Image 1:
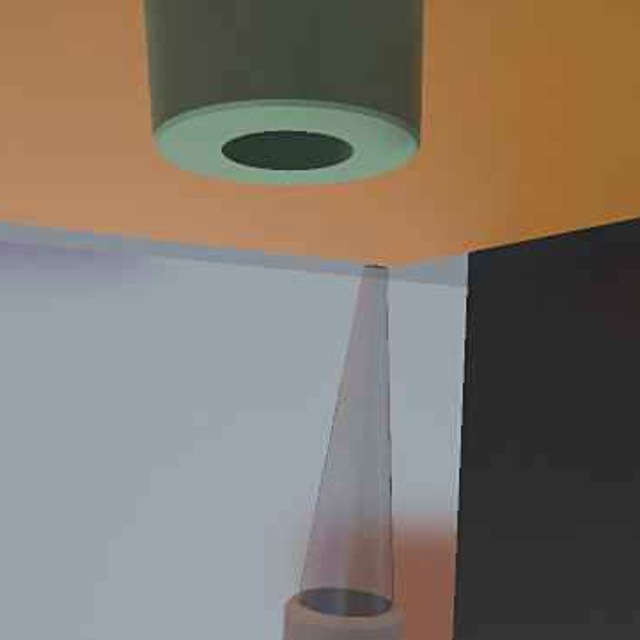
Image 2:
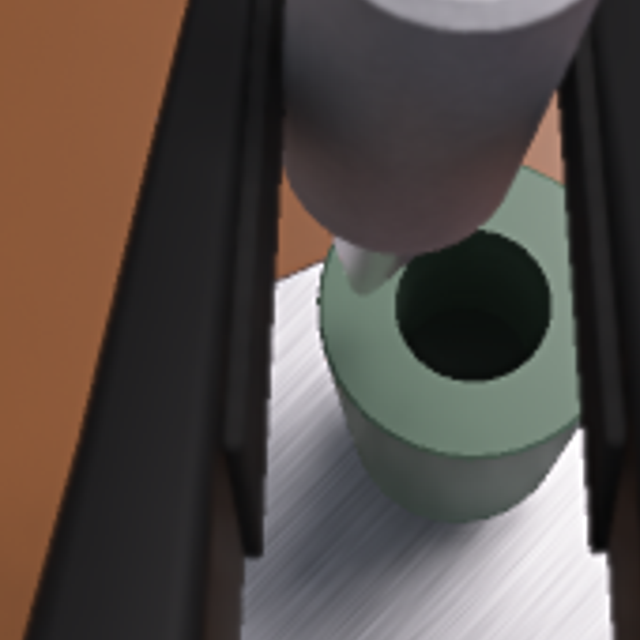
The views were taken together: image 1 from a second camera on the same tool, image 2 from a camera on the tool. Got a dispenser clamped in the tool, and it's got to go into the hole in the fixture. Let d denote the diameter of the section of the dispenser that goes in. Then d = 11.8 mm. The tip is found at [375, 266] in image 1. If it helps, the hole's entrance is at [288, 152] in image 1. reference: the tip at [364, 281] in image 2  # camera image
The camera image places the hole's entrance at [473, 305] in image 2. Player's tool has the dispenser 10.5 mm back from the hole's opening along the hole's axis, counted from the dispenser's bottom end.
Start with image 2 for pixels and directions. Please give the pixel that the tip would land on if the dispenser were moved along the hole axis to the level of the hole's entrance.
[368, 305]
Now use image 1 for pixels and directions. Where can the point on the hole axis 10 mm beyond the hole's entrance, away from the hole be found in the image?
[290, 262]
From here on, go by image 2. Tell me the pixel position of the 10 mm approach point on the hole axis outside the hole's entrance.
[476, 282]
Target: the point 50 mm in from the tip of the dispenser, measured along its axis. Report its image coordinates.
[417, 69]
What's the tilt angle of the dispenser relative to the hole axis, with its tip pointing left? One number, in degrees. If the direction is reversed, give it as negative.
5.1
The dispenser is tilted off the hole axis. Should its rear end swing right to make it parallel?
No
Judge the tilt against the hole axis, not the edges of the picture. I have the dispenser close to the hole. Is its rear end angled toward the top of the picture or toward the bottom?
Top
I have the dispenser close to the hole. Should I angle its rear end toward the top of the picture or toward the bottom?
Bottom
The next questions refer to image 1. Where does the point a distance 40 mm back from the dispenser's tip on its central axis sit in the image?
[343, 627]
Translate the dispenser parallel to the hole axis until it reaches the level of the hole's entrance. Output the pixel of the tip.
[376, 151]
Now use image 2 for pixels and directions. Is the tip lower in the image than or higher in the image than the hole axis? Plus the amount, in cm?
0.0 cm
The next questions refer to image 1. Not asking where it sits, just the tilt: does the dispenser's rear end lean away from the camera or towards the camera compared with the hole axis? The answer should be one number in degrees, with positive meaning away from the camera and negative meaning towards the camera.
1.9
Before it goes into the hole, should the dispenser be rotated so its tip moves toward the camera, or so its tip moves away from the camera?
It should be rotated so its tip moves away from the camera.
